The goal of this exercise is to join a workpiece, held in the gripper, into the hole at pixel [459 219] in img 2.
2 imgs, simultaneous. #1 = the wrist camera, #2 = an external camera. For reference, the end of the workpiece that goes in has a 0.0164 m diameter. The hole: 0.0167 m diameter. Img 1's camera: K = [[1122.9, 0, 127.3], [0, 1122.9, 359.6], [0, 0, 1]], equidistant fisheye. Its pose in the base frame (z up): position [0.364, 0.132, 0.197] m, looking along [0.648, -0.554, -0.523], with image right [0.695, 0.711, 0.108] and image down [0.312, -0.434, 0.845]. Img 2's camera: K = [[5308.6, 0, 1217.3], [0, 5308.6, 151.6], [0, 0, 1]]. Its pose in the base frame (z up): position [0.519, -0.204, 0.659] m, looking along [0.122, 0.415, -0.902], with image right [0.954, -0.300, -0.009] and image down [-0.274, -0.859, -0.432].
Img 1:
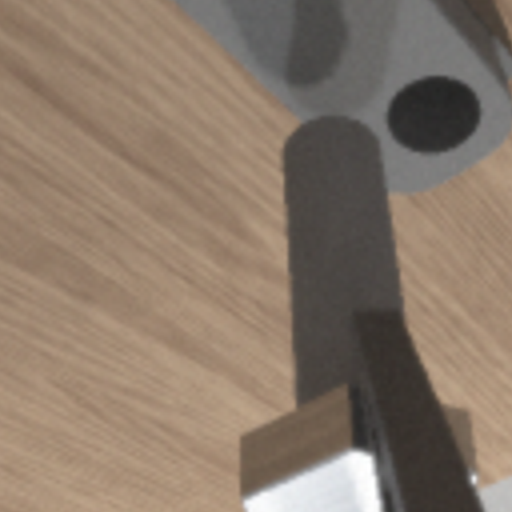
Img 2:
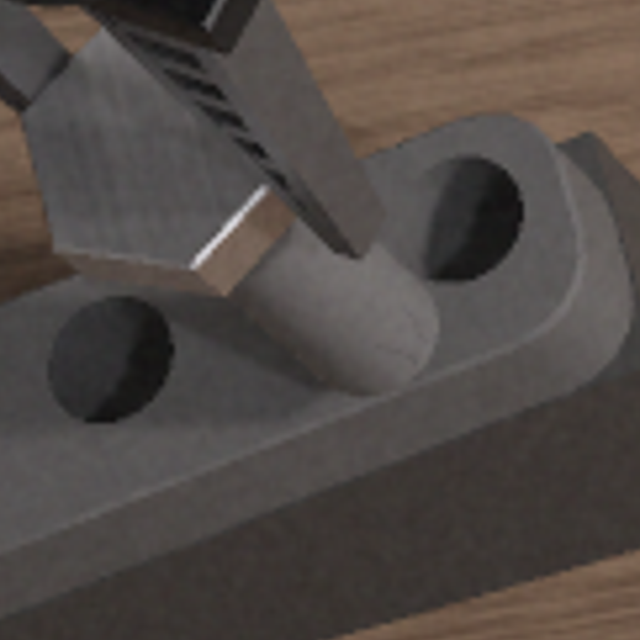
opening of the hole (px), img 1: [433, 115]
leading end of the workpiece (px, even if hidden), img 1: [330, 146]
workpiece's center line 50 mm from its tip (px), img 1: [354, 387]
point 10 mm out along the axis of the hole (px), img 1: [442, 151]
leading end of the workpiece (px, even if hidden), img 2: [378, 337]
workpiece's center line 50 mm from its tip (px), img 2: [228, 199]
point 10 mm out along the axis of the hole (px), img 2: [429, 191]
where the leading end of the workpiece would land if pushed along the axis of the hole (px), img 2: [402, 358]
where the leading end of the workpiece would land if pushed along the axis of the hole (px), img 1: [327, 118]
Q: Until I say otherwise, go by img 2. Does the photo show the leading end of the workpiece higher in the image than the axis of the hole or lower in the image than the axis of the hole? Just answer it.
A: lower
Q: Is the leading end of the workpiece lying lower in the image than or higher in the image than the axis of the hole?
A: lower
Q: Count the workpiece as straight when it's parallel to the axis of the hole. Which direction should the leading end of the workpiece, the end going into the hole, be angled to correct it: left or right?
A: right
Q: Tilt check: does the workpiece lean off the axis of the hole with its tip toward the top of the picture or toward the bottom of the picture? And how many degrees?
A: up, 1°
